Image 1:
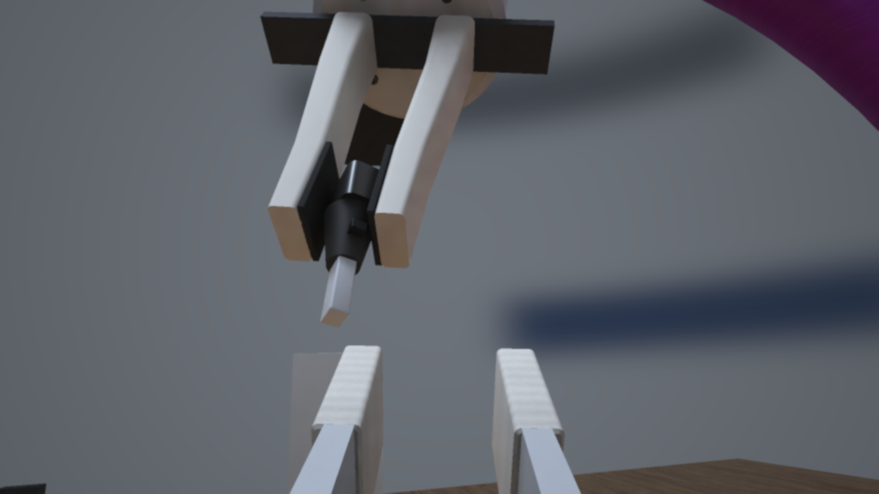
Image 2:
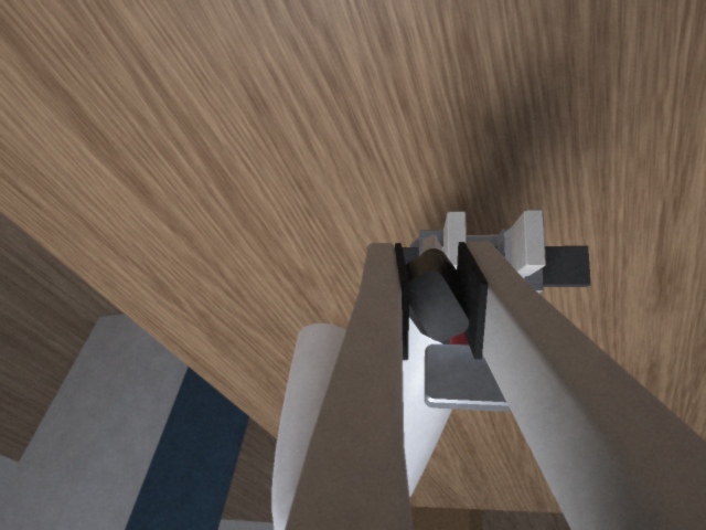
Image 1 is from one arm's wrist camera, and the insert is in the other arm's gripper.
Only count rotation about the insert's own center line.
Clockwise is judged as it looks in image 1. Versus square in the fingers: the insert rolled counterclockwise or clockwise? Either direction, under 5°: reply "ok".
Clockwise
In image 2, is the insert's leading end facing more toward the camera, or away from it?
Away
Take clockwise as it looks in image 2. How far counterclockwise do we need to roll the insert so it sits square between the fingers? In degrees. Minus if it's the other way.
-30
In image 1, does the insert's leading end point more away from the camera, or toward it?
Toward
